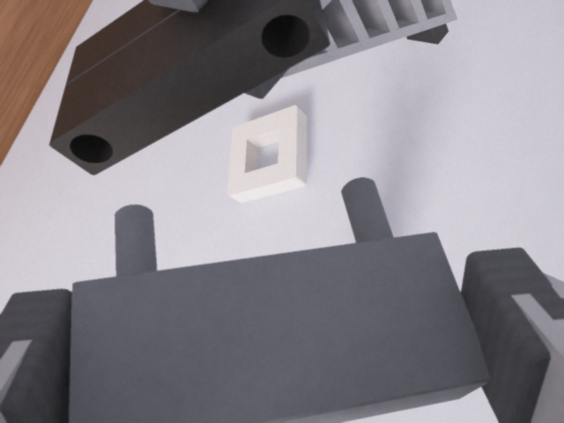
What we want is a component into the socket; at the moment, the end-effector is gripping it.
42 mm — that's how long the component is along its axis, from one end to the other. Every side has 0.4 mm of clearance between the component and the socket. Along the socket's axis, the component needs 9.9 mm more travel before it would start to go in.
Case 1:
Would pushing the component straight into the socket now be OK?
Not yet. Tilt the component's tail end 7 deg left and 6 deg towards the camera, pivoting on its leading end. Roll it 34 deg counterclockwise, as seen from its tail end. Move the component 13 mm left and 17 mm towards the camera. Then push it straight in.
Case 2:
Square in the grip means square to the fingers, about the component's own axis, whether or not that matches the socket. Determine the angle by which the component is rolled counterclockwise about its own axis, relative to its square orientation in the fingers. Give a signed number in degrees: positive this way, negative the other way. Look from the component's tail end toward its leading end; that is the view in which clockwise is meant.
-5
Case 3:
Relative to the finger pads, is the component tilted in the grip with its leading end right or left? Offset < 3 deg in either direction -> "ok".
left
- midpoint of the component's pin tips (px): (249, 198)
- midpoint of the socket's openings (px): (180, 98)
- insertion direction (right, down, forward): [-0.09, -0.79, 0.61]
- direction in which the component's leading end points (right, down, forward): [-0.19, -0.84, 0.50]
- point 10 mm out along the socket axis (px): (177, 137)
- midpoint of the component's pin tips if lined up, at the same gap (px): (177, 136)
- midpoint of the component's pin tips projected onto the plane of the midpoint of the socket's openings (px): (247, 162)
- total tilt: 9 deg
